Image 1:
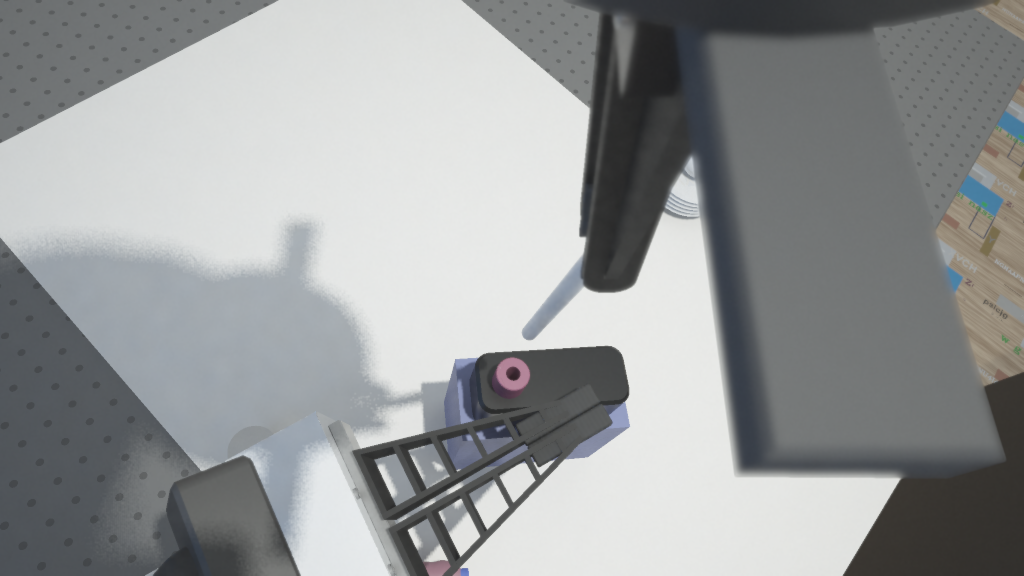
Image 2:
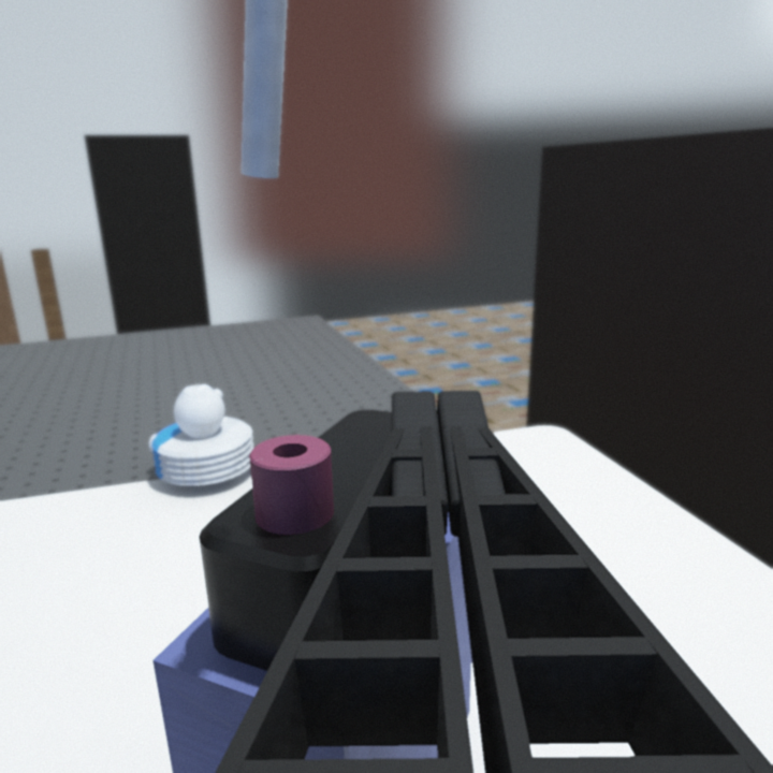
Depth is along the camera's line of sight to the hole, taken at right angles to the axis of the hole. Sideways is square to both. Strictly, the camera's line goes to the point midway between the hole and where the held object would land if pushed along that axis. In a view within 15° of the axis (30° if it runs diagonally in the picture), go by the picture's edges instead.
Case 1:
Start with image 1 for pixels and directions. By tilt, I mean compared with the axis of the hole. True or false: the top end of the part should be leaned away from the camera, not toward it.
True
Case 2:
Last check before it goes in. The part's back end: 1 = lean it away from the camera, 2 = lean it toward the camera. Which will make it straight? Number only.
1
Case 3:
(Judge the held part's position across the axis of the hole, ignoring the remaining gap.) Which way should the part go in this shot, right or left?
It should go right.
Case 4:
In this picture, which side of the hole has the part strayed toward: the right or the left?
It has strayed toward the left.
